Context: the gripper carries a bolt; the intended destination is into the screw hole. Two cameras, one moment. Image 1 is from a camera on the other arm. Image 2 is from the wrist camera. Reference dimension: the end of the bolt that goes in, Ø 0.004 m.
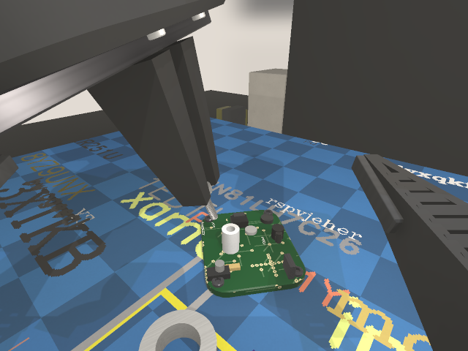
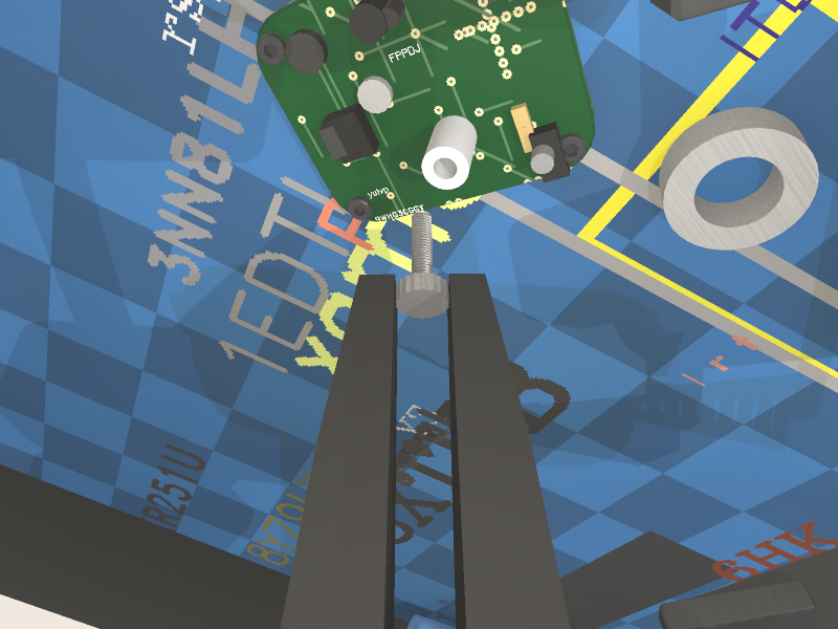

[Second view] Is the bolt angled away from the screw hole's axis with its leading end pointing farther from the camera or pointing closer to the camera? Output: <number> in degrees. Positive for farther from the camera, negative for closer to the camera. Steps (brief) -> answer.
Leading end at [421, 217]
20 mm back along its center line: [422, 302]
If it were straight, that would be at [400, 282]
The difference has a component of 16.5 px farther from the camera
At about 4.22 px/mm, that's 16.5 / 4.22 = 3.9 mm
Its rear end leans asin(3.9 / 20) = 11° that way, so its leading end points closer to the camera
=> -11

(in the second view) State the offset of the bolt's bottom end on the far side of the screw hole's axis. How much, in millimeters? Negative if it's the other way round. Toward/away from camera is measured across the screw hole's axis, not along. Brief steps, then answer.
The second view: leading end at [421, 217], screw hole at [445, 168]
The first view: leading end at [214, 217], screw hole at [230, 228]
Let g be the gap along the axis, d the offset away from the second view's camera, and s the offset to the right in the second view
s ≈ -1.5 mm
In the second view it looks 10.1 mm out along the axis: 0.51 g + 0.86 d + 0.01 s = 10.1
In the first view it looks 5.8 mm out along the axis: 0.78 g + 0.3 d - 0.55 s = 5.8
Solving: g = 2.4 mm, d = 10.3 mm
=> 10.3

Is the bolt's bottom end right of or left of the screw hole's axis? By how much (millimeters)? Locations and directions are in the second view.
Left, 1.5 mm

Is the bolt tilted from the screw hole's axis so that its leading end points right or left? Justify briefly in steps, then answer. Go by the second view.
Leading end at [421, 217]
20 mm back along its center line: [422, 302]
If it were straight, that would be at [400, 282]
The difference has a component of 27.0 px right
At about 5.72 px/mm, that's 27.0 / 5.72 = 4.7 mm
Its rear end leans asin(4.7 / 20) = 14° that way, so its leading end points left
=> Left
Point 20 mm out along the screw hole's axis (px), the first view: [230, 194]
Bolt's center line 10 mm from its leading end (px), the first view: [208, 203]
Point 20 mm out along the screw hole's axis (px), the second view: [426, 230]
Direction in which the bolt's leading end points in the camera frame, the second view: [0.00, -0.84, 0.54]
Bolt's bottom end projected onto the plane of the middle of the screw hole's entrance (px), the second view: [423, 210]
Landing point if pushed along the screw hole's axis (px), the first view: [214, 221]

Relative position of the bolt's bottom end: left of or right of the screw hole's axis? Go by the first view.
Left
